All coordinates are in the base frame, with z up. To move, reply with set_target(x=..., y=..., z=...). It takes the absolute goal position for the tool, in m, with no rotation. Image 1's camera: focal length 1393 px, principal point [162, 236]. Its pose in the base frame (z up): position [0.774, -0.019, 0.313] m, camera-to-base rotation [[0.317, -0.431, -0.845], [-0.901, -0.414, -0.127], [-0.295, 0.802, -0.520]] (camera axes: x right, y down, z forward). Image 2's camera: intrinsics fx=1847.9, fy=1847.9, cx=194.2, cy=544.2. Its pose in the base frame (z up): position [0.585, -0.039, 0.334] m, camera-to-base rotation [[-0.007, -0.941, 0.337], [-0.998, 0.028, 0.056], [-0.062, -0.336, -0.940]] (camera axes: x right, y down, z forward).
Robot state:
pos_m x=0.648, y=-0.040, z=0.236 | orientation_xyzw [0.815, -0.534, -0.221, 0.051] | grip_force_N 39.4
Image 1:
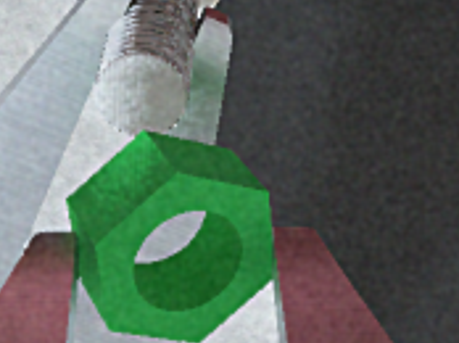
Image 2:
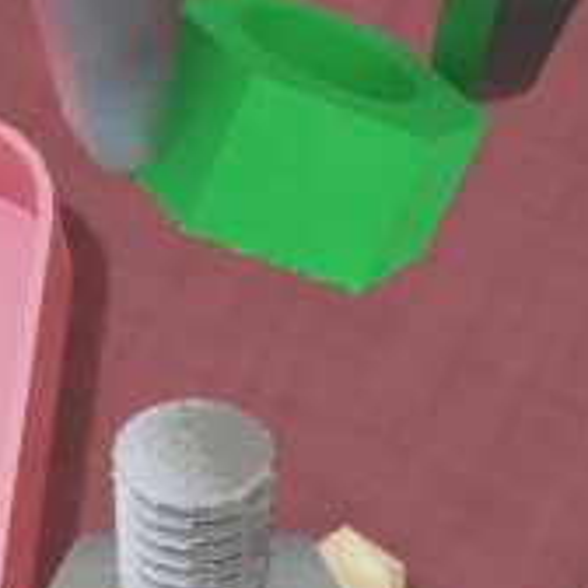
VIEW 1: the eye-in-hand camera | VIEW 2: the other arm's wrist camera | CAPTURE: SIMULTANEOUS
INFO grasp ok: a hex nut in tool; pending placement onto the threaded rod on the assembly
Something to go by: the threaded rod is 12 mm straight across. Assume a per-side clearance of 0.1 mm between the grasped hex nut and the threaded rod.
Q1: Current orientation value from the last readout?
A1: [0.815, -0.534, -0.221, 0.051]

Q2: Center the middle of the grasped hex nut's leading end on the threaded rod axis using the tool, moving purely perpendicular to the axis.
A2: set_target(x=0.650, y=-0.036, z=0.236)

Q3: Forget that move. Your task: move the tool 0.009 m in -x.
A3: set_target(x=0.639, y=-0.040, z=0.236)
